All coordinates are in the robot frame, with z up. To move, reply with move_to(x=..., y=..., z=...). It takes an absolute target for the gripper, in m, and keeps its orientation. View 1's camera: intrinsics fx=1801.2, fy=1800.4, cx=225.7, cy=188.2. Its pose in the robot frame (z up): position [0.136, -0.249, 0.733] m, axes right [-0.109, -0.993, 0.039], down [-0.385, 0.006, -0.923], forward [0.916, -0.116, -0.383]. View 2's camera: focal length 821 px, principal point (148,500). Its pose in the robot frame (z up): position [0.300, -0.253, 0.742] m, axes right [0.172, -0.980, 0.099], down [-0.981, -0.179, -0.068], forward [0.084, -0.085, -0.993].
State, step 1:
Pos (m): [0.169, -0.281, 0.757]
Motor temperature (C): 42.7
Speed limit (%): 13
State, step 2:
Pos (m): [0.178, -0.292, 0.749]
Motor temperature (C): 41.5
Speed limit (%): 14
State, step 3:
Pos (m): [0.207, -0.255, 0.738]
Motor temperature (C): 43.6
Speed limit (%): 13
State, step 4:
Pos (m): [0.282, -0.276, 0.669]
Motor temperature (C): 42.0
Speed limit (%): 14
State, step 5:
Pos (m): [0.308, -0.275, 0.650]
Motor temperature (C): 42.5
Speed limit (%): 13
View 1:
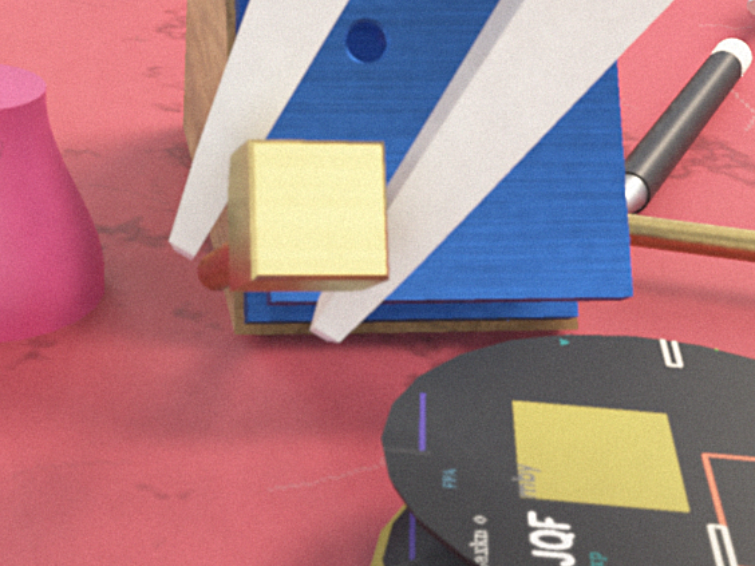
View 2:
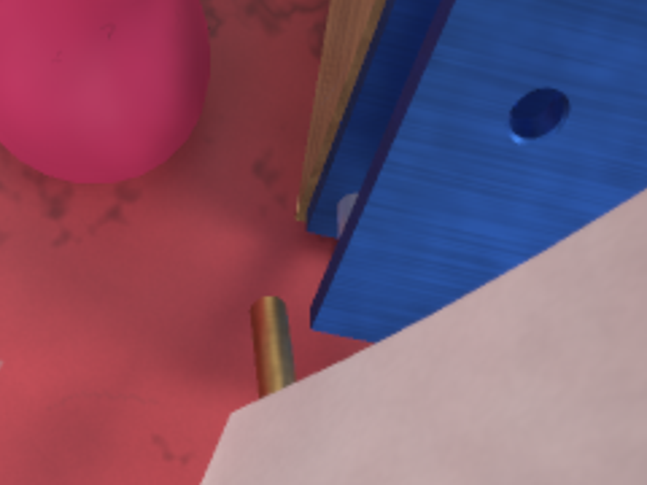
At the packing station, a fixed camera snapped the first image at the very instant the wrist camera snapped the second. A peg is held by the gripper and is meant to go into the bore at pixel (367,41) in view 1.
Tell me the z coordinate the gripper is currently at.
0.650
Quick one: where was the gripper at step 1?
[0.169, -0.281, 0.757]
